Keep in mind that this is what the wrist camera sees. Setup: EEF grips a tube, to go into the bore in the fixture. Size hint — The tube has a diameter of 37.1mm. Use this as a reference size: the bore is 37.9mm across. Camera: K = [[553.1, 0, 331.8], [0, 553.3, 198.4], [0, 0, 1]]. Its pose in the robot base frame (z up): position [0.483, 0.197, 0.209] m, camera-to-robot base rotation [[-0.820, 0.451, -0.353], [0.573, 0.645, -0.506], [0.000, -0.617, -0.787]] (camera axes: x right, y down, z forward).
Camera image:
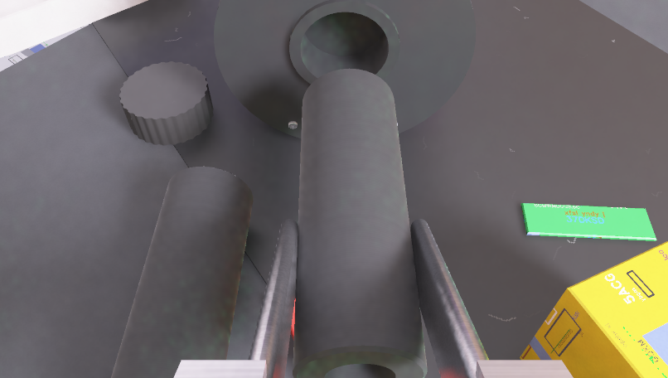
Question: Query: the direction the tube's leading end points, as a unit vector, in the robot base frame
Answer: [-0.56, -0.83, -0.02]
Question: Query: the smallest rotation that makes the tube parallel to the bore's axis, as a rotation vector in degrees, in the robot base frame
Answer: [-1, 1, 0]
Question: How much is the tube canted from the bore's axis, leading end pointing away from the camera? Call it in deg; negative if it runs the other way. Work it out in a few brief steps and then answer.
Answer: If it were straight, the tube would be seen about 42° from end-on
It's seen about 41° from end-on
Its back end leans 42 - 41 = 1° closer to the camera, so its leading end points farther from the camera
Answer: 1
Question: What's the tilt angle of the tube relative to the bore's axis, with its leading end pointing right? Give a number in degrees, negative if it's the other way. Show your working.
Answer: Leading end at (348, 106)
50 mm back along its center line: (352, 202)
If it were straight, that would be at (351, 204)
The difference has a component of 1.3 px right
At about 2.88 px/mm, that's 1.3 / 2.88 = 0.5 mm
Its back end leans asin(0.5 / 50) = 1° that way, so its leading end points left
Answer: -1
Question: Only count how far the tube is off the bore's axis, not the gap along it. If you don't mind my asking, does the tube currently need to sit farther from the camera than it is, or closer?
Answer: closer
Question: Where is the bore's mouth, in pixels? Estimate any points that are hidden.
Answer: (344, 50)
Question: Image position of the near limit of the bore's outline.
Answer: (343, 12)
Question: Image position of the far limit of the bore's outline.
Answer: (345, 85)
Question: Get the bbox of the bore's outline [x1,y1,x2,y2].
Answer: [300, 12, 388, 85]
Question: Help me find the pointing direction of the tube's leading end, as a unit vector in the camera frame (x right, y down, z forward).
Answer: [-0.01, -0.77, 0.63]
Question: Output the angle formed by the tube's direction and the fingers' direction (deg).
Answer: 32°
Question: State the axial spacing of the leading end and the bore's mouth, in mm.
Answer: 28.9 mm
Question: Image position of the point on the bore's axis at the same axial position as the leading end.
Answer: (345, 96)
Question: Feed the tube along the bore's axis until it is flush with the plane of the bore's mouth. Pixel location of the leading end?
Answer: (346, 60)
